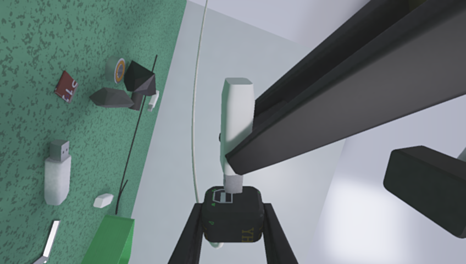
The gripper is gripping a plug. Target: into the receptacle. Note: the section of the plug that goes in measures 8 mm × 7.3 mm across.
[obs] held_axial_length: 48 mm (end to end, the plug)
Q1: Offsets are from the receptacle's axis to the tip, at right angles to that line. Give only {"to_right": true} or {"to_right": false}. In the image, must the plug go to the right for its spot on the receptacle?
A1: {"to_right": false}

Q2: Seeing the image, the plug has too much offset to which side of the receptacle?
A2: The right

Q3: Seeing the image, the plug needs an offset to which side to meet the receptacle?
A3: The left

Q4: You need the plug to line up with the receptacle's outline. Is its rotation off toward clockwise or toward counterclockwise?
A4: It's off toward counterclockwise.

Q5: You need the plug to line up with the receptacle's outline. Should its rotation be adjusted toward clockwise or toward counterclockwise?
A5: It should be adjusted toward clockwise.

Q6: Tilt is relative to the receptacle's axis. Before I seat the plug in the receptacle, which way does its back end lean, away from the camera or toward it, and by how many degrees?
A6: Toward the camera, by 3.0 degrees.

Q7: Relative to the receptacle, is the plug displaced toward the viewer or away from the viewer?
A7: Toward the viewer

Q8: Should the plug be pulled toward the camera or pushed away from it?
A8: pushed

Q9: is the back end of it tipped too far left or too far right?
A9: right

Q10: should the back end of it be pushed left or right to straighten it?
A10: left

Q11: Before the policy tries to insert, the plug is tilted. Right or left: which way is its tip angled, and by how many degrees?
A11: Left, 2.8 degrees
